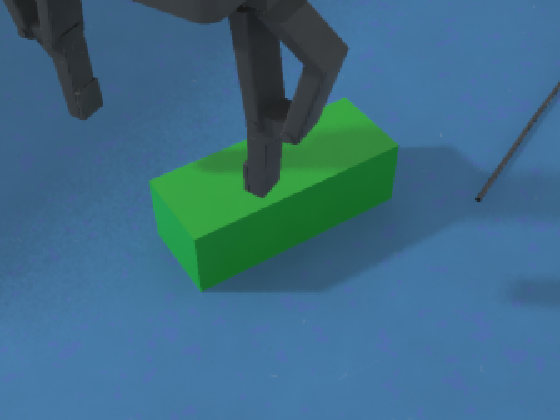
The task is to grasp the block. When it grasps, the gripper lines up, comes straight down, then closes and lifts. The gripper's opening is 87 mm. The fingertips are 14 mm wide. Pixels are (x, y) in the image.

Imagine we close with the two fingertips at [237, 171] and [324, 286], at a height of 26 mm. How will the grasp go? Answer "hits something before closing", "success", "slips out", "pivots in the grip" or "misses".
hits something before closing
